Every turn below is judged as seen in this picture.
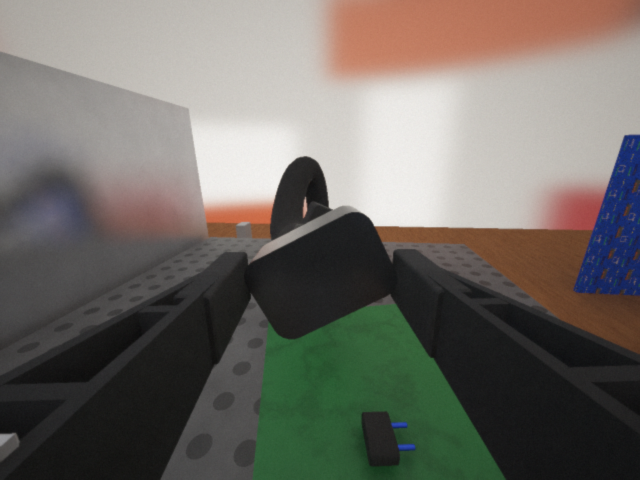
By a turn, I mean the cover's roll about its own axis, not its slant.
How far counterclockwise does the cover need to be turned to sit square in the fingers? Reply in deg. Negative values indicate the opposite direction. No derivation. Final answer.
-26.6
